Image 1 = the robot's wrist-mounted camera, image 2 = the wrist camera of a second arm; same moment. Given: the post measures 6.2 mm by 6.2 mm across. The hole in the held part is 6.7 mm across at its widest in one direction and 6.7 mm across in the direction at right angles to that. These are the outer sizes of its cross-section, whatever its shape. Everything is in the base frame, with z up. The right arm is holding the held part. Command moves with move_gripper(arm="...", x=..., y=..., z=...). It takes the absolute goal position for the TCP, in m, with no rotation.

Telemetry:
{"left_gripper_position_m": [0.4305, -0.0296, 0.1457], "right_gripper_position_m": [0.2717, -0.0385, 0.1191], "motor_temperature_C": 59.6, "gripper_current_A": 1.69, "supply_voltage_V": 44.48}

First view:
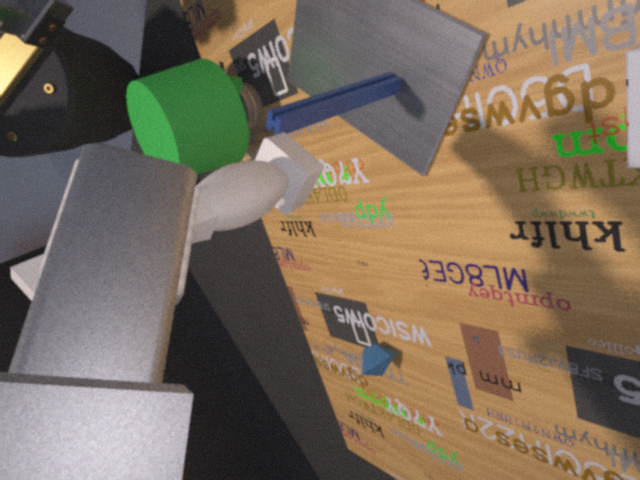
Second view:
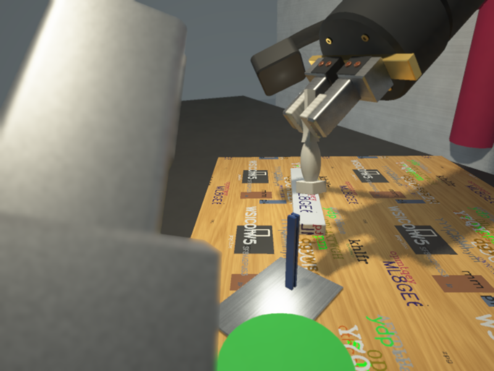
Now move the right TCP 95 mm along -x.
move_gripper(arm="right", x=0.1767, y=-0.0385, z=0.1191)
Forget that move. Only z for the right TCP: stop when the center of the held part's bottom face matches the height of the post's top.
move_gripper(arm="right", x=0.2717, y=-0.0385, z=0.1103)
